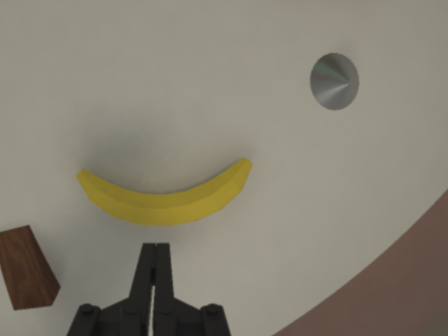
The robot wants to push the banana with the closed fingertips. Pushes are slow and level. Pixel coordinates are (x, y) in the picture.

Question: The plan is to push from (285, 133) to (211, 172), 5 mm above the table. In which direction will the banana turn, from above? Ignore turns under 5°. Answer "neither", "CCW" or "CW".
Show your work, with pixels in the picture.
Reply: In the picture, it goes mostly left.
The center of mass is at (165, 200).
The push's line passes through the center of mass.
Pushing left, through the center of mass, slides it with almost no turn.
Answer: neither
